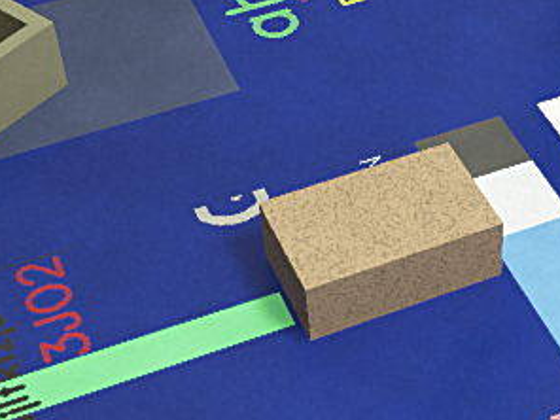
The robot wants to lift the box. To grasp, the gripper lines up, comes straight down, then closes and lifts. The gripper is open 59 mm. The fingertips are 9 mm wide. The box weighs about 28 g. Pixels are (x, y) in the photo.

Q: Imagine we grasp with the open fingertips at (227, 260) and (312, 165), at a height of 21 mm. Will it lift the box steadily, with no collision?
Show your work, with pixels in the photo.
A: Way in: clear.
The fingers overlap it by 7 mm from their tips.
They meet a corner or a slope.
That's too steep for friction to hold.
Answer: No.
